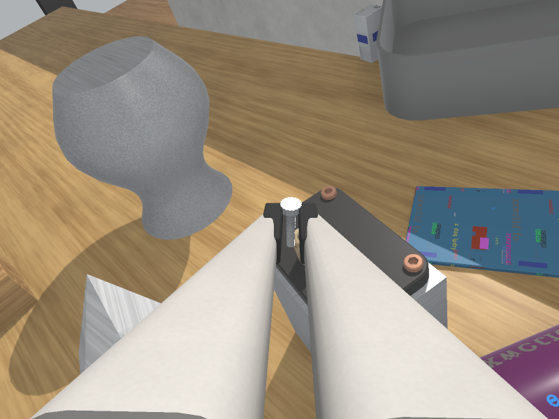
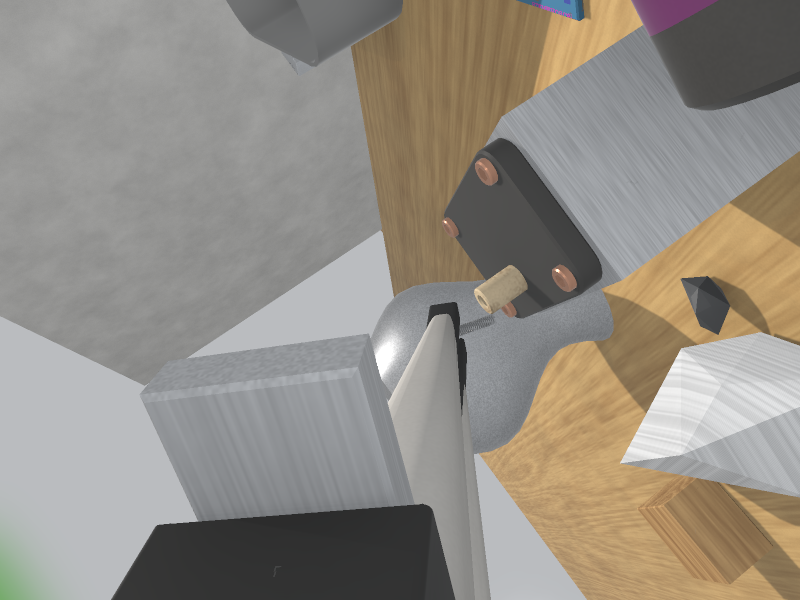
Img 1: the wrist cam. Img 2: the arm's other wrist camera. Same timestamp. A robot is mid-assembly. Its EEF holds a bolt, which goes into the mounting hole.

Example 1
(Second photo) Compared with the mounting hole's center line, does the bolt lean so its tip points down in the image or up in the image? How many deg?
15° down

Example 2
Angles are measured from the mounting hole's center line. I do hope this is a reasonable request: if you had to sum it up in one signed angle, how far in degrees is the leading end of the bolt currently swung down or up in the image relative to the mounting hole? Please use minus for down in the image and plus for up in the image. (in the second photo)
-15°

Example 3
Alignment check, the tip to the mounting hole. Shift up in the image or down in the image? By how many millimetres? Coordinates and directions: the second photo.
6 mm up

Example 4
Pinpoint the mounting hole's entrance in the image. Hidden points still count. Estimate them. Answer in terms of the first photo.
[301, 235]

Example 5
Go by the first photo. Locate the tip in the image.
[290, 244]

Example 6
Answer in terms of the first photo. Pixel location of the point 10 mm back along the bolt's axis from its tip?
[290, 223]

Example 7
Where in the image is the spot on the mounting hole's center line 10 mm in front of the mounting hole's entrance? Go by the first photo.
[294, 216]

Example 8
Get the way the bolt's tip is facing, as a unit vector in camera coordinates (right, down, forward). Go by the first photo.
[0.02, 0.77, 0.64]

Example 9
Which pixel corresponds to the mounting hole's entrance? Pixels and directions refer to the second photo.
[482, 302]

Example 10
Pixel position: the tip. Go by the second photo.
[493, 318]

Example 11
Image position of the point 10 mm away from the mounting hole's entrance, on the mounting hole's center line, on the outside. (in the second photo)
[454, 322]

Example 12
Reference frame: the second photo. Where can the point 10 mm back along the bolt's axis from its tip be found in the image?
[460, 330]

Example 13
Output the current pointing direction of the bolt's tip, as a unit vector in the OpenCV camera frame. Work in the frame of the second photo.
[0.93, -0.31, 0.18]

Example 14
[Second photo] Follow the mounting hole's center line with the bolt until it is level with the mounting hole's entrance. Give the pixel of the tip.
[495, 317]

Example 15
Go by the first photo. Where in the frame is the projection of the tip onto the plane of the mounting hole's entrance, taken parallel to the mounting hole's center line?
[291, 245]

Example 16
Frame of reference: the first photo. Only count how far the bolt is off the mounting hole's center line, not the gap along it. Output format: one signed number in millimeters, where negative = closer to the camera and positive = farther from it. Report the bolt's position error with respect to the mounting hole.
-3

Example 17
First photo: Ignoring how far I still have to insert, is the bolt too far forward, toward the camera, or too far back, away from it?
It's too far forward.
